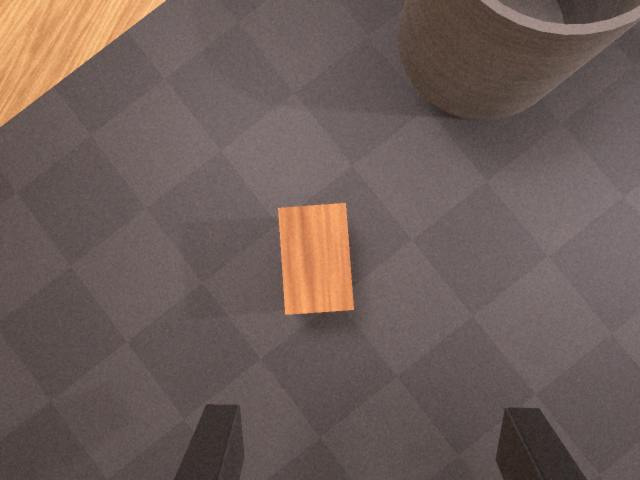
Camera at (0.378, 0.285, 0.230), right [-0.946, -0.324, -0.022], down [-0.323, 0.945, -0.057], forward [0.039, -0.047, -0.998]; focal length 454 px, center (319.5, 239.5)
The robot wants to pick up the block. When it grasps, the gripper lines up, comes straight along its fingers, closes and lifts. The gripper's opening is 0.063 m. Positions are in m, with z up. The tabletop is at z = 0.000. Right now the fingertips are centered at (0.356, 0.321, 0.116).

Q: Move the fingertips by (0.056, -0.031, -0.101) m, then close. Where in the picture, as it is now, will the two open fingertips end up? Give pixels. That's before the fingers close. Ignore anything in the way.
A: (194, 252) and (327, 252)

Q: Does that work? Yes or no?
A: No

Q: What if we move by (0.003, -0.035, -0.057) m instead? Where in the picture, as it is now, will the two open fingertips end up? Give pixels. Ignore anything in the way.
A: (294, 282) and (463, 282)

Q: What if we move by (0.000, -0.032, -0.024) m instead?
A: (291, 301) and (501, 303)
